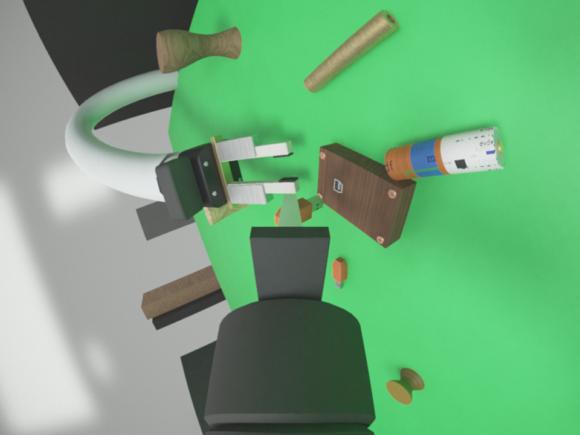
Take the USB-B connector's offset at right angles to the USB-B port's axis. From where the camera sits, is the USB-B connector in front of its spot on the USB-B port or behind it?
in front
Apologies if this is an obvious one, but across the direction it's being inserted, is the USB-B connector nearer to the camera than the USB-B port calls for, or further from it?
nearer
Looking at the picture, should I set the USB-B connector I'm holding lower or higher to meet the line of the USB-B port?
higher
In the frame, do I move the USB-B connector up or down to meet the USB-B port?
up
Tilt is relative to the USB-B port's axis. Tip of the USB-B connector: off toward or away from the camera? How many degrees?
Away, 3°
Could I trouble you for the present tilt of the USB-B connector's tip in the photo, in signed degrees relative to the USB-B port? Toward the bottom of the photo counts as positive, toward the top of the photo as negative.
-3°
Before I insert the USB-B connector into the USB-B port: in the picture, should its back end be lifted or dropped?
Lifted
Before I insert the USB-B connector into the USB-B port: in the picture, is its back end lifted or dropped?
Dropped
